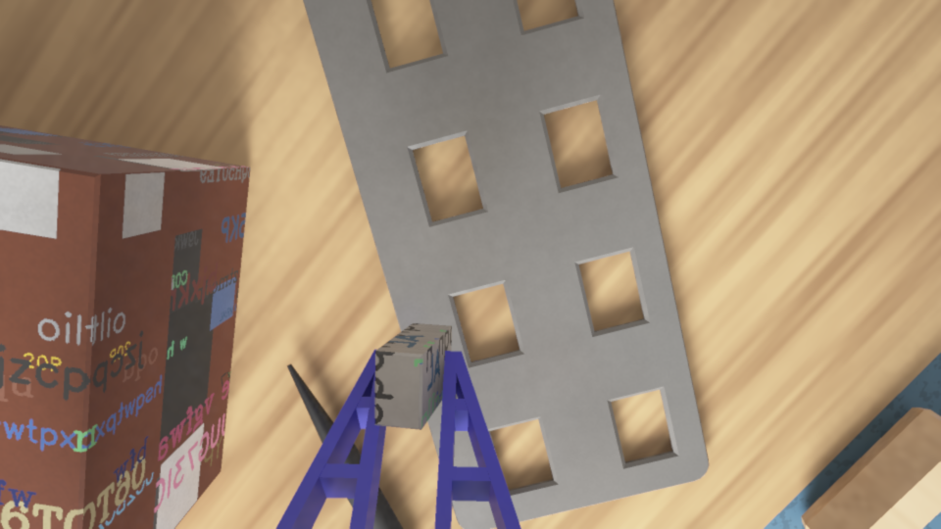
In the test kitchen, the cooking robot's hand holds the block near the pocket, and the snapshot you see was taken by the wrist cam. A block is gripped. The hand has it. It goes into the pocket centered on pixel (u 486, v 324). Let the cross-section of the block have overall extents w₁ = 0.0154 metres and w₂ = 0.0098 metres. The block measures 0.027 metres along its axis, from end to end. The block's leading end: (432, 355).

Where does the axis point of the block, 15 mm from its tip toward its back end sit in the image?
(415, 372)
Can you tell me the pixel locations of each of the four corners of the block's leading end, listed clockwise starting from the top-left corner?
(415, 324), (450, 327), (449, 385), (414, 382)
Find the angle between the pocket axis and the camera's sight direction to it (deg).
16.3
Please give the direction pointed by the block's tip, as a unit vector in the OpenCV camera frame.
[0.18, -0.11, 0.98]
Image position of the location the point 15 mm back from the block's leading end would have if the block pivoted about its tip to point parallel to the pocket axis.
(427, 377)
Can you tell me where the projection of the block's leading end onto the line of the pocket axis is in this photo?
(489, 351)
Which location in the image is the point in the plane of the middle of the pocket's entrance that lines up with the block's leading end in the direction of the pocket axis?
(437, 327)
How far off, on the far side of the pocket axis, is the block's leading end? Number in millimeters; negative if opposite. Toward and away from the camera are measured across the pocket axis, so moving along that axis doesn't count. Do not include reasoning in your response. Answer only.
1.8
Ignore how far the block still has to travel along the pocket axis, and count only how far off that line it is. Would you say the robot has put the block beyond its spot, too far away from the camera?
Yes
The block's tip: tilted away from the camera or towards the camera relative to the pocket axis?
away
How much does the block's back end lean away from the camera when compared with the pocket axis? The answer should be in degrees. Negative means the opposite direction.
-3.3
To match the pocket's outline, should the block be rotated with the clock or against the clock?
against
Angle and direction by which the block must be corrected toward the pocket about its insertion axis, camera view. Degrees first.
16.0° counterclockwise
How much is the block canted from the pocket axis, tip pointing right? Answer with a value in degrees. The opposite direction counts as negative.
10.6
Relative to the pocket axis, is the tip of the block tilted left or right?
right
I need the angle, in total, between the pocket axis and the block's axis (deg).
11.1
